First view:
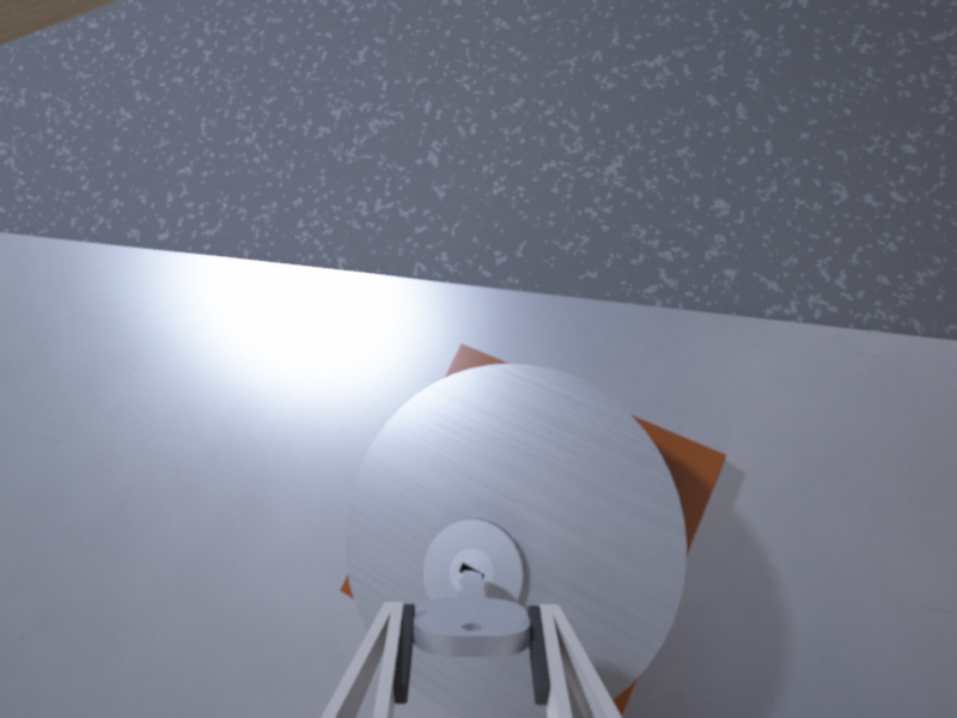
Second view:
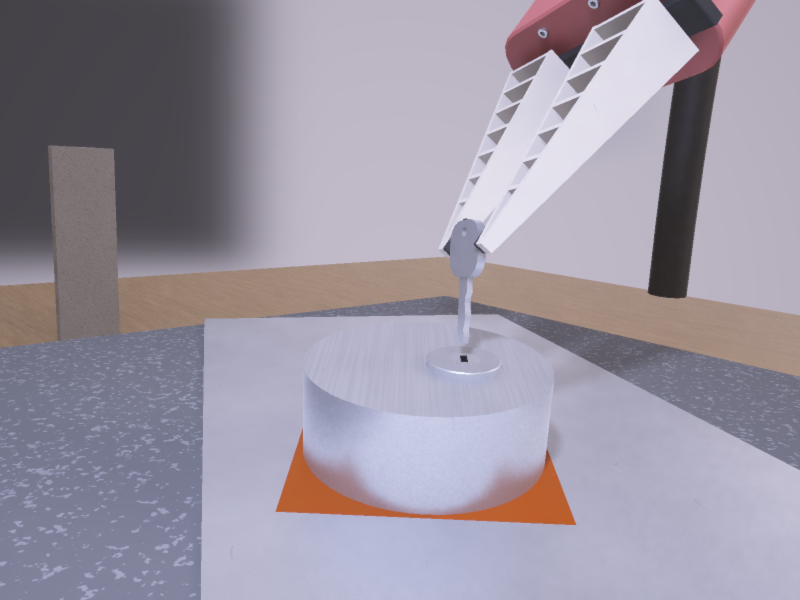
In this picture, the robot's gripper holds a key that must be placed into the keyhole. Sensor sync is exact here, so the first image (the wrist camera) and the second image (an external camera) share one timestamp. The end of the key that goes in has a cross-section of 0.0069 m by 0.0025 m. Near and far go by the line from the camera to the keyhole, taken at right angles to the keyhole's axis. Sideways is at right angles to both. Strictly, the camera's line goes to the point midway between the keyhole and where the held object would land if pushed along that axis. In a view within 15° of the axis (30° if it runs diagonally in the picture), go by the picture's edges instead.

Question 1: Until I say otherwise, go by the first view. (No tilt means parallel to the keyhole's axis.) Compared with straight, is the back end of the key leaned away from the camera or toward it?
Toward the camera

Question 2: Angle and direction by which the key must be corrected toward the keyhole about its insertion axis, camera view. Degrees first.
24° clockwise

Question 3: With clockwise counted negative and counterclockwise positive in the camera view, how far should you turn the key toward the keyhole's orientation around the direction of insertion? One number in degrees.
-24°

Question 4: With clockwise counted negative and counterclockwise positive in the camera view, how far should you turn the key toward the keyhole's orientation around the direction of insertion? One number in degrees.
-24°

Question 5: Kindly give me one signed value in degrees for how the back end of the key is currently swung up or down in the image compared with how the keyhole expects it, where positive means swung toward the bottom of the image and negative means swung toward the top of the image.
+13°

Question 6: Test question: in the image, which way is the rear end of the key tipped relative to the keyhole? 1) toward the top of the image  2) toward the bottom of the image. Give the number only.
2

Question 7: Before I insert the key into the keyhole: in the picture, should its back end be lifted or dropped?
Lifted
